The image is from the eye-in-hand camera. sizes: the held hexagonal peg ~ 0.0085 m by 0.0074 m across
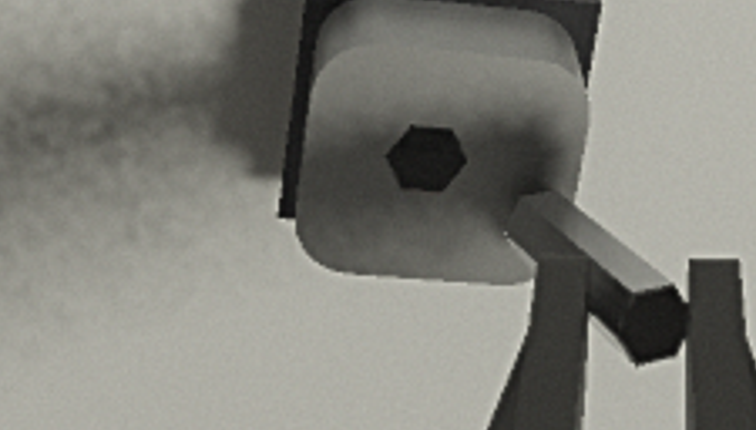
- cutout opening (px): (427, 160)
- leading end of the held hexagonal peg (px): (538, 224)
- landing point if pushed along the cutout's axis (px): (536, 213)
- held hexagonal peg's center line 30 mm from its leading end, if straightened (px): (567, 385)
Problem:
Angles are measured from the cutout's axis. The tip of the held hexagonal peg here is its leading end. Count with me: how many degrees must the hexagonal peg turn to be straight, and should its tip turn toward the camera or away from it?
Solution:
9 degrees, toward the camera.
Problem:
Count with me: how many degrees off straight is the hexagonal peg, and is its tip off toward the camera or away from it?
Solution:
9 degrees, away from the camera.
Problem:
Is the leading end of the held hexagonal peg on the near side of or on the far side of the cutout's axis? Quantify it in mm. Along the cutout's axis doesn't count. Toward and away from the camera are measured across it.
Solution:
far side, 8.5 mm
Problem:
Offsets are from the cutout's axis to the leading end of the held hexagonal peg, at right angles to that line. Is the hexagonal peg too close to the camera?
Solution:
No.
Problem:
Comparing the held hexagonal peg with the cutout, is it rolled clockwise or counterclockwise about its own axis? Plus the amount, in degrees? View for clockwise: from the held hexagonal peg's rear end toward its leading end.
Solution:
counterclockwise, 9°
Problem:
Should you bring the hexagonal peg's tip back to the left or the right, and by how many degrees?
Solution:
The right, 16°
